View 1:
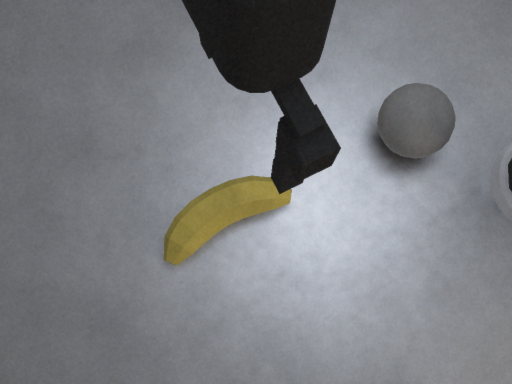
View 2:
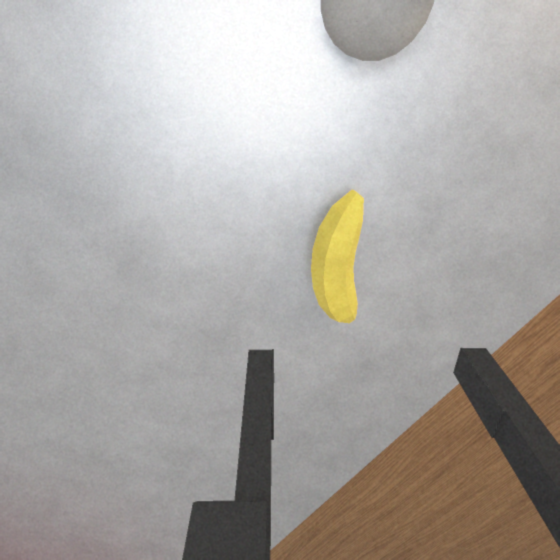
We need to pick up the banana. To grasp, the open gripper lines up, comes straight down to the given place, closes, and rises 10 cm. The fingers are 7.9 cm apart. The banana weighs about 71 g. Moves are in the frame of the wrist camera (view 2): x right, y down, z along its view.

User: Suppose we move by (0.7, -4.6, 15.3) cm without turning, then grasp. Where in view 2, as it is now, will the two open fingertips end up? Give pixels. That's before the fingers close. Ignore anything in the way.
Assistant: (285, 266) and (379, 266)

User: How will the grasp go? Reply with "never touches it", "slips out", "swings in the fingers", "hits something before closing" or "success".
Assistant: success
